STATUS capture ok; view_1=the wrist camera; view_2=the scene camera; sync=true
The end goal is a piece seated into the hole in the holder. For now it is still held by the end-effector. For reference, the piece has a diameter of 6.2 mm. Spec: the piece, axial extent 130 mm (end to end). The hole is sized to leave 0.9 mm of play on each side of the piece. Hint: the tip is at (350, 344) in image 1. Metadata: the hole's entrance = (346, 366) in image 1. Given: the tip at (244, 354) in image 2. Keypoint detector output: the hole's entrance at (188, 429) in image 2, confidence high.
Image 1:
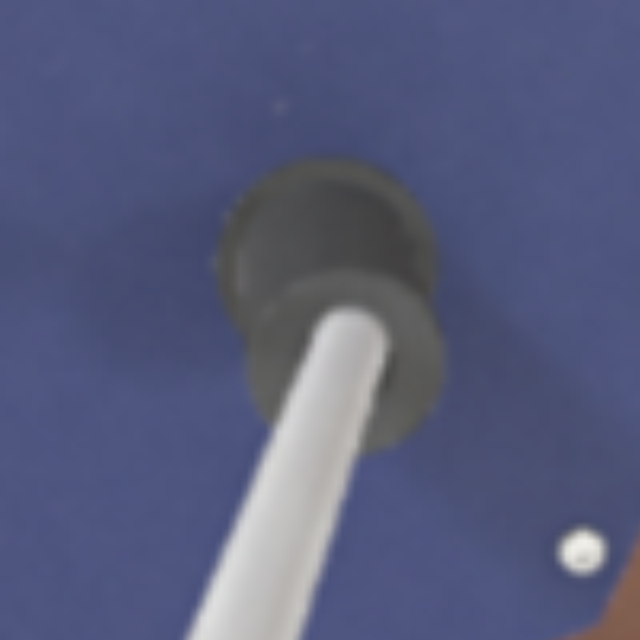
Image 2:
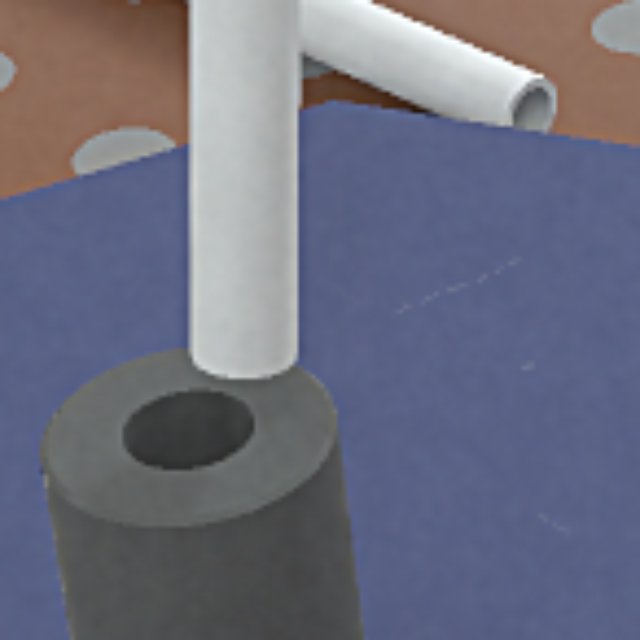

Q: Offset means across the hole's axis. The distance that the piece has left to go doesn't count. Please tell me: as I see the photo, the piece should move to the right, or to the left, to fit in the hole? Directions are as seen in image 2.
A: To the left

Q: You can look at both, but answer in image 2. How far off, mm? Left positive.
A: -3.9 mm

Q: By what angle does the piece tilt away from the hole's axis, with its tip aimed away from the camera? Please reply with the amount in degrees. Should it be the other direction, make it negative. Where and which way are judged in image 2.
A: -8

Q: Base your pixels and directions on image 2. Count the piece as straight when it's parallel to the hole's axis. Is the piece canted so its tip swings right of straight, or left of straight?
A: Left

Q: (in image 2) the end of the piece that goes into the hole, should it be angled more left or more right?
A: right
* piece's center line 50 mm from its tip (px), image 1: (289, 514)
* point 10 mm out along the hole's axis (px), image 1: (354, 406)
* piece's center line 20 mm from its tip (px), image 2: (245, 49)
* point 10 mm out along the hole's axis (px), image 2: (168, 295)
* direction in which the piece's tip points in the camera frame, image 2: [-0.05, 0.92, 0.39]
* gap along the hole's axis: 5.3 mm
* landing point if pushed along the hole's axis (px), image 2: (254, 425)
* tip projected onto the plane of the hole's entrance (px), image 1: (346, 324)

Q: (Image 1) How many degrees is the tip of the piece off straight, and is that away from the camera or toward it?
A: 8°, away from the camera

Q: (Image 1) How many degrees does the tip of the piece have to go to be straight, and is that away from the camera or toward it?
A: 8°, toward the camera
